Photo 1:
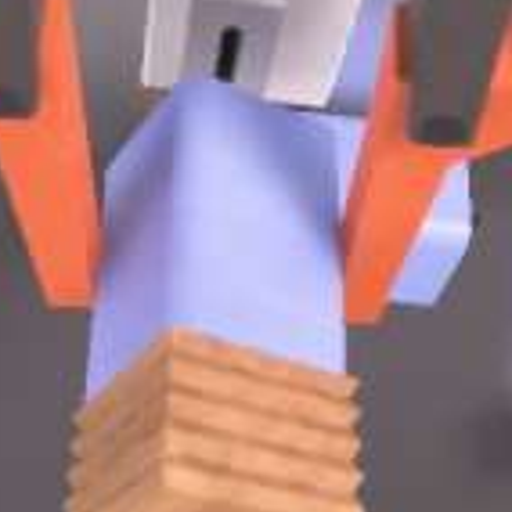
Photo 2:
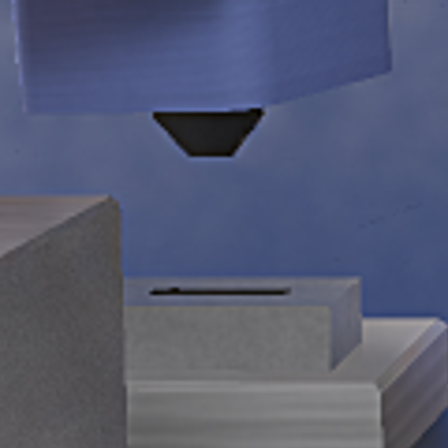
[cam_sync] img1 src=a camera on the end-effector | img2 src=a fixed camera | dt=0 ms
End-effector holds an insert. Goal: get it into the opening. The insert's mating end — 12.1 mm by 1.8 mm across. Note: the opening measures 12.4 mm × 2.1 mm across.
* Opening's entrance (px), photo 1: [228, 56]
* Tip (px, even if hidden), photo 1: [221, 124]
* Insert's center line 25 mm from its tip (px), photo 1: [216, 273]
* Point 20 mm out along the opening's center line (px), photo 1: [222, 169]
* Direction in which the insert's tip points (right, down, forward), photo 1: [0.00, -0.86, 0.51]
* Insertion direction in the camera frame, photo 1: [0.01, -0.89, 0.46]
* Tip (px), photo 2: [211, 156]
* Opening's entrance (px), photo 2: [220, 291]
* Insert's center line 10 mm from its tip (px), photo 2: [202, 46]
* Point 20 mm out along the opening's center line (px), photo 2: [215, 74]
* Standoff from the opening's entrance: 12.7 mm
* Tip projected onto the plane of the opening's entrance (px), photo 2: [214, 292]
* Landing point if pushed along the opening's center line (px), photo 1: [224, 54]
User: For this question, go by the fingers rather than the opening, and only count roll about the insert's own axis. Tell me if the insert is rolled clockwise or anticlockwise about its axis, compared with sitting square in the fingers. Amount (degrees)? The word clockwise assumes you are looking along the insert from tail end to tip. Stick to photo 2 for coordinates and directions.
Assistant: Clockwise, 27°
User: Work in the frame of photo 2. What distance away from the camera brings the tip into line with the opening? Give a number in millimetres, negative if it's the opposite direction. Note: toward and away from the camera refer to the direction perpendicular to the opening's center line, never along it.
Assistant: 0.4
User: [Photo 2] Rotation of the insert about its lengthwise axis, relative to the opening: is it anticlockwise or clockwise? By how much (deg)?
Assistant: Clockwise, 22°
